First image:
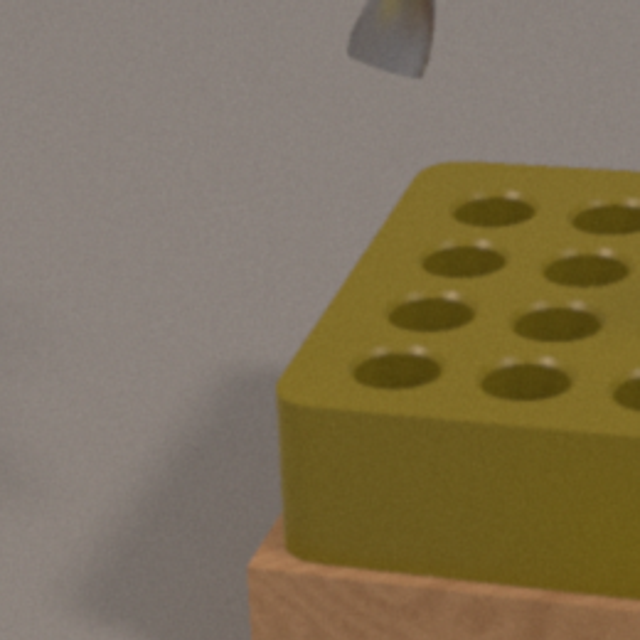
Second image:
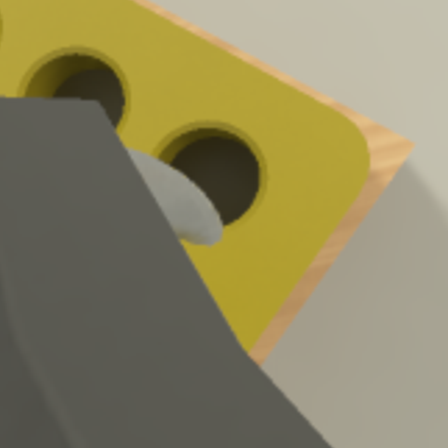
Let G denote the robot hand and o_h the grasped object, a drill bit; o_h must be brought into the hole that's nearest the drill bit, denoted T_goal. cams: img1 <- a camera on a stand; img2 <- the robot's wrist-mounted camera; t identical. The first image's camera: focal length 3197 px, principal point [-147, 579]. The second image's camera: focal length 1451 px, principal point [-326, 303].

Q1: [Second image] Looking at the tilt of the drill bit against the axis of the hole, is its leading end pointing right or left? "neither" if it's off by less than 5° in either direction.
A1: Right
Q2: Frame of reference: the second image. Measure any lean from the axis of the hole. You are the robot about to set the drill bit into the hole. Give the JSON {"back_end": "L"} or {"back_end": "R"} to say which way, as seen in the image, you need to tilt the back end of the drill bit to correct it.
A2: {"back_end": "R"}
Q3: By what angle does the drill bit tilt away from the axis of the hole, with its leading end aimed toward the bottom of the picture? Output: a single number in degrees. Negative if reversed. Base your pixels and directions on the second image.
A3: -1
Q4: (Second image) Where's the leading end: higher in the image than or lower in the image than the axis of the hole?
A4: Lower
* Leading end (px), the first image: [384, 65]
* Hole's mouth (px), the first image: [397, 367]
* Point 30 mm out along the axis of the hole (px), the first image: [390, 156]
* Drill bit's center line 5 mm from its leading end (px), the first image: [395, 28]
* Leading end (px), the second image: [173, 204]
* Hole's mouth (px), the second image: [205, 178]
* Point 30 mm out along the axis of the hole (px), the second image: [188, 170]
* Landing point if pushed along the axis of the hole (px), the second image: [199, 208]
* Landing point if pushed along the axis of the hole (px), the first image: [394, 356]
